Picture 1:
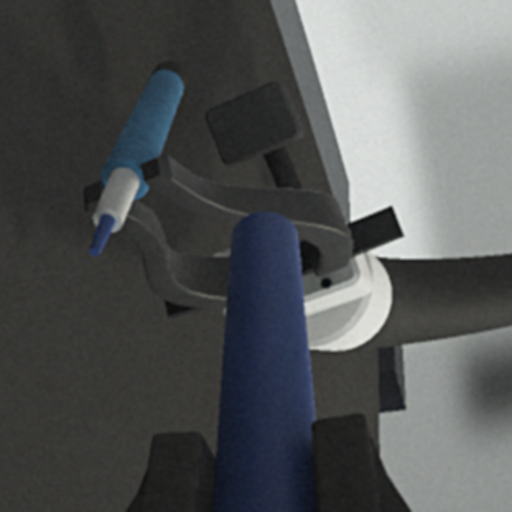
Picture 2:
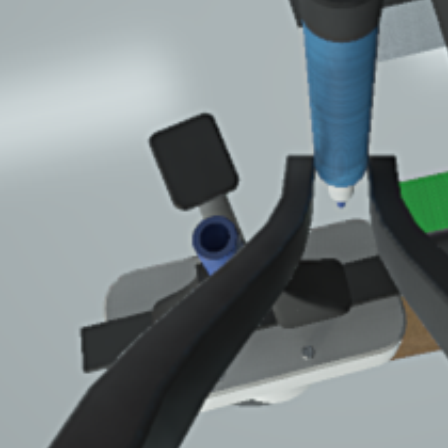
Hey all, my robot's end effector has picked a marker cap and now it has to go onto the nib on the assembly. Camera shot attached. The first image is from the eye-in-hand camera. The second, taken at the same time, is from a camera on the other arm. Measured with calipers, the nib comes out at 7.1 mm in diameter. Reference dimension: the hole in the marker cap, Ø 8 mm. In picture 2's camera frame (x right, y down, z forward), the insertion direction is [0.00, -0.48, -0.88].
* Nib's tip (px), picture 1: (94, 252)
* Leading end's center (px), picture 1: (264, 237)
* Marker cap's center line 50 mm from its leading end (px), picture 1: (267, 488)
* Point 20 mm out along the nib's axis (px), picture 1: (65, 323)
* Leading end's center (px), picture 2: (214, 237)
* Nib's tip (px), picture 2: (341, 204)
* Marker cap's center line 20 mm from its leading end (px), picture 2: (224, 256)
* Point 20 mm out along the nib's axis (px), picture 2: (341, 227)
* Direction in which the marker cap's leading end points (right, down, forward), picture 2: [0.01, -0.47, -0.88]
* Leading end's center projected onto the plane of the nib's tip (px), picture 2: (213, 234)
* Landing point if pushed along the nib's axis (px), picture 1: (264, 230)
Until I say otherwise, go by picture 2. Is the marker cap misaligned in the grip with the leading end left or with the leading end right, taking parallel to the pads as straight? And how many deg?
Right, 1°
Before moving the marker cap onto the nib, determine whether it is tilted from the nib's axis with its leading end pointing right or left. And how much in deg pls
Right, 1°
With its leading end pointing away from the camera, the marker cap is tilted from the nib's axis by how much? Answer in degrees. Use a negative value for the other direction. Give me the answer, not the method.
-1
